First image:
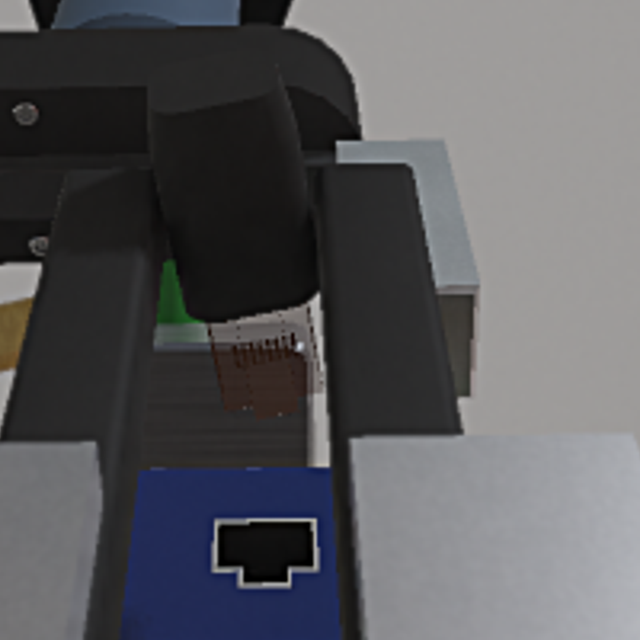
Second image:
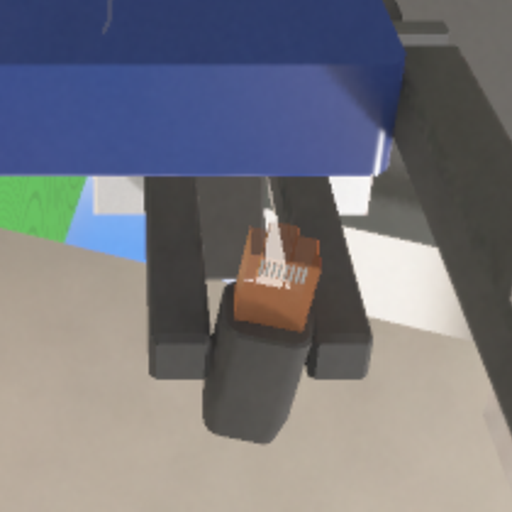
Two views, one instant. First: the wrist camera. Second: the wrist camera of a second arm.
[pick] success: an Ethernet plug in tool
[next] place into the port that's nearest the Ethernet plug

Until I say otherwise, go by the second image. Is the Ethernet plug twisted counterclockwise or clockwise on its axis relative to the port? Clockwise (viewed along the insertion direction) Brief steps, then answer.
Across its leading end, its midline runs from (250, 239) to (320, 253)
Matched to the port, that would run from (250, 243) to (319, 249)
So it's rolled about 7° counterclockwise
Answer: Counterclockwise
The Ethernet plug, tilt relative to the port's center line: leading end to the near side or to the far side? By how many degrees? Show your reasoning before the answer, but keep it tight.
Leading end at (285, 246)
30 mm back along its center line: (251, 370)
If it were straight, that would be at (272, 371)
The difference has a component of 3.9 px to the near side
At about 4.78 px/mm, that's 3.9 / 4.78 = 0.8 mm
Its rear end leans asin(0.8 / 30) = 2° that way, so its leading end points to the far side
Answer: Far side, 2°
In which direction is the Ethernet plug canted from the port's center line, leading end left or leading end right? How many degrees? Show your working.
Leading end at (285, 246)
30 mm back along its center line: (251, 370)
If it were straight, that would be at (272, 371)
The difference has a component of 21.1 px left
At about 5.72 px/mm, that's 21.1 / 5.72 = 3.7 mm
Its rear end leans asin(3.7 / 30) = 7° that way, so its leading end points right
Answer: Right, 7°
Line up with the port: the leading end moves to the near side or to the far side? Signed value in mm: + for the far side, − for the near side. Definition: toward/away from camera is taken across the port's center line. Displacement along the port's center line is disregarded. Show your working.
Leading end at (285, 246), port at (287, 120)
Gap along the axis ≈ 24.8 mm
Pushed straight in, it lands at (297, 125)
Its miss has a component of 4.1 px to the near side
Scale that way ≈ 4.08 px/mm
Offset = 4.1 / 4.08 = 1.0 mm
Answer: 1.0
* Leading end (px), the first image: (271, 384)
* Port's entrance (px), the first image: (265, 544)
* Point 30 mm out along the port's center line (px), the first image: (258, 357)
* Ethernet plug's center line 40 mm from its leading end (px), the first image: (214, 91)
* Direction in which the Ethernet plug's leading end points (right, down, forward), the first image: [0.15, 0.89, 0.42]
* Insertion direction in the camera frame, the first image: [0.03, 0.90, 0.43]
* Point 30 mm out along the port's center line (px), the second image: (273, 263)
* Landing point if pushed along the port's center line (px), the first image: (276, 536)
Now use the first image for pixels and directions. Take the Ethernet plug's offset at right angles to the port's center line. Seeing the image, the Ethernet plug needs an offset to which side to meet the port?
The left
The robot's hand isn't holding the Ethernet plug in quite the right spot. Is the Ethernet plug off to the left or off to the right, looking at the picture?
It's off to the right.
